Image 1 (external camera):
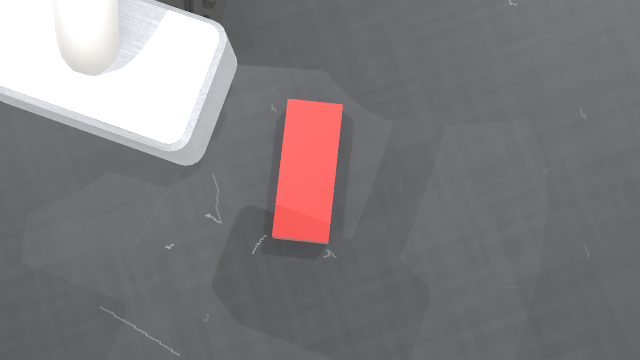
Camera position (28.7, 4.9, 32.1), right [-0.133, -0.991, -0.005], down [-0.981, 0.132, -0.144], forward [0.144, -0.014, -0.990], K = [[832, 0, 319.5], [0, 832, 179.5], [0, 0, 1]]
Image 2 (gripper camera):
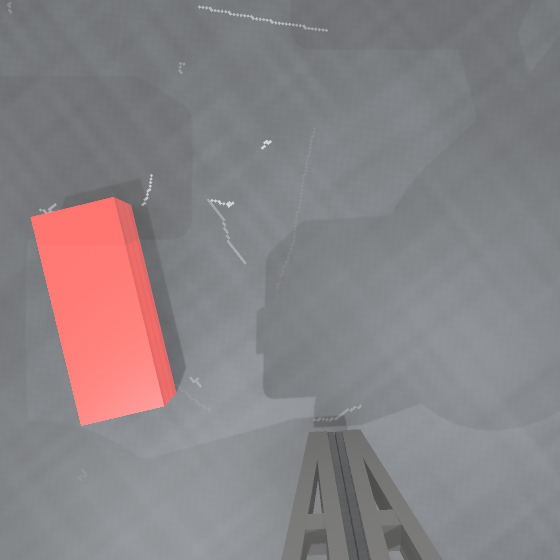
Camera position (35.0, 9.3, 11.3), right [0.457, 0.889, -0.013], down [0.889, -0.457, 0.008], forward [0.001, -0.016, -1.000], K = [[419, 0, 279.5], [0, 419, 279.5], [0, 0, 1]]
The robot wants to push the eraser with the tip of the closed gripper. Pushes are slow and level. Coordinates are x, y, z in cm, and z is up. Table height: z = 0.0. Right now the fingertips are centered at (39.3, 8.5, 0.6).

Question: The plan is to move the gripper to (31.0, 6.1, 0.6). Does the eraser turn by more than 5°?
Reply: Yes
